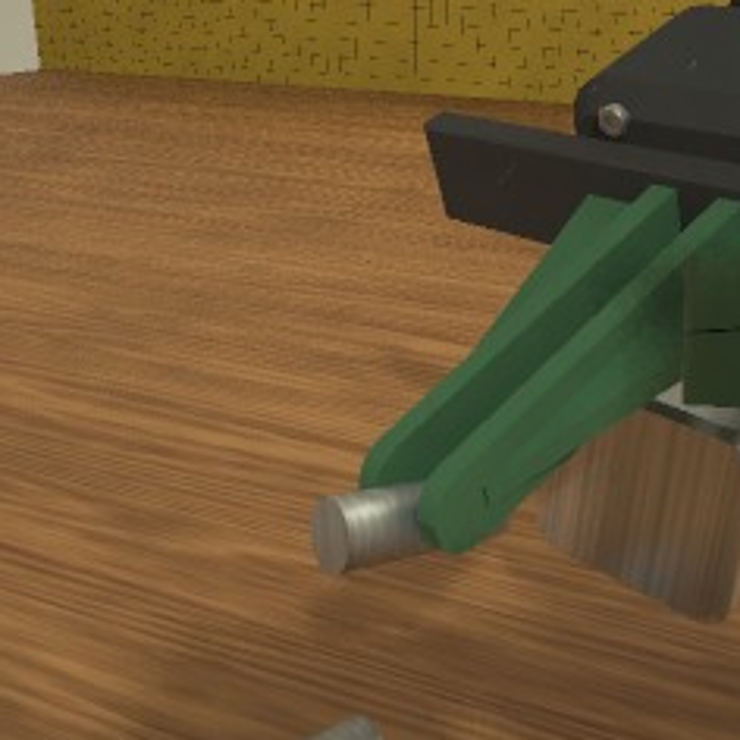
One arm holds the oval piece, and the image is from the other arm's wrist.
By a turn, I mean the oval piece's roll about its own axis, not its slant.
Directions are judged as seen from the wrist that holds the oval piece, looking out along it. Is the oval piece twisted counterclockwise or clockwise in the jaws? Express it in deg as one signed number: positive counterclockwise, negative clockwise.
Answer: -19
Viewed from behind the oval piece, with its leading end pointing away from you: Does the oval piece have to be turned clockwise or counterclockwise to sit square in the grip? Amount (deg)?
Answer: counterclockwise, 19°
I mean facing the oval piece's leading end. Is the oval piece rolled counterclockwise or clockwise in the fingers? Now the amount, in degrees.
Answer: counterclockwise, 19°
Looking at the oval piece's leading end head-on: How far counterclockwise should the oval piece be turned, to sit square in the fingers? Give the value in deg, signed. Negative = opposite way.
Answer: -19
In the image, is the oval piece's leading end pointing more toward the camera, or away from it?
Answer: toward
